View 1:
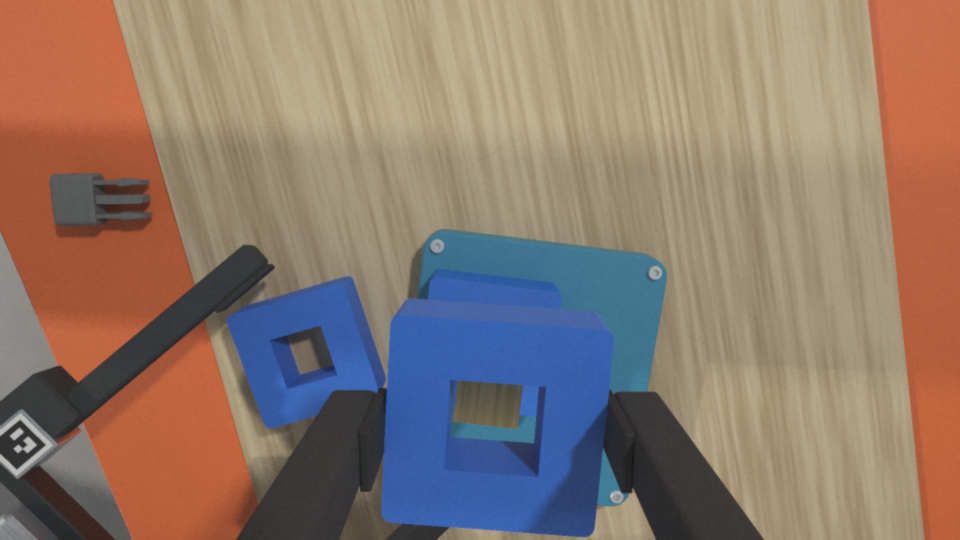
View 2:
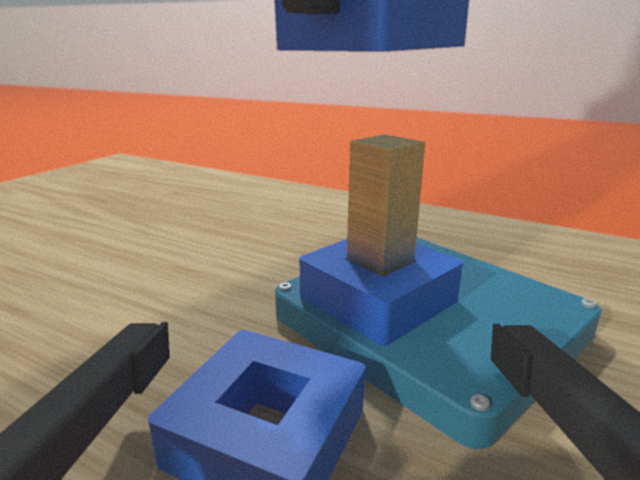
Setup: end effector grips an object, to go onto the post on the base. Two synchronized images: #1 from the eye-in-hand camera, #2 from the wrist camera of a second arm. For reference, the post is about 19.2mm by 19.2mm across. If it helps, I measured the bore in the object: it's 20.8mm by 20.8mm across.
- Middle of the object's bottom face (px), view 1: [494, 399]
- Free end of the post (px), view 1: [489, 394]
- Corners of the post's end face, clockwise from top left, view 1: [460, 359], [526, 367], [517, 429], [452, 421]
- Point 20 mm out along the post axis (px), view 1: [489, 421]
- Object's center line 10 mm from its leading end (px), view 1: [494, 415]
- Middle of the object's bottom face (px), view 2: [370, 48]
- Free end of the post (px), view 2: [387, 141]
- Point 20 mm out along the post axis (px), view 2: [391, 82]
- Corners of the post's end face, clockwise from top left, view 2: [349, 140], [384, 134], [425, 141], [391, 149]
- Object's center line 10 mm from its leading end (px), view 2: [371, 16]
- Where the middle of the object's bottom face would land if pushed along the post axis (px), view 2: [366, 137]
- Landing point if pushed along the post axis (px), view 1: [493, 361]
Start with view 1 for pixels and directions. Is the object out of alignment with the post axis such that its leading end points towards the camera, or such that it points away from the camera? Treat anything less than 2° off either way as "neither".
neither
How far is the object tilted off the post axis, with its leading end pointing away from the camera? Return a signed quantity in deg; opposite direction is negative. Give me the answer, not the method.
1
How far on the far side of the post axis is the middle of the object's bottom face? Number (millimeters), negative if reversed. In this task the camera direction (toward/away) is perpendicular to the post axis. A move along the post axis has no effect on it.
-10
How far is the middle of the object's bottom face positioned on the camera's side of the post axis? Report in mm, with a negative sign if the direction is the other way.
10
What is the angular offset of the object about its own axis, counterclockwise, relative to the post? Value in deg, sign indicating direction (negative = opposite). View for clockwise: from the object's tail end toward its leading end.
3
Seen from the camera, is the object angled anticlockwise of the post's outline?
Yes
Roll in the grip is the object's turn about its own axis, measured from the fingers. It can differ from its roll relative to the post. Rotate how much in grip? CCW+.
+4°
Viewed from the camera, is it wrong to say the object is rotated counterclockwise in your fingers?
Yes
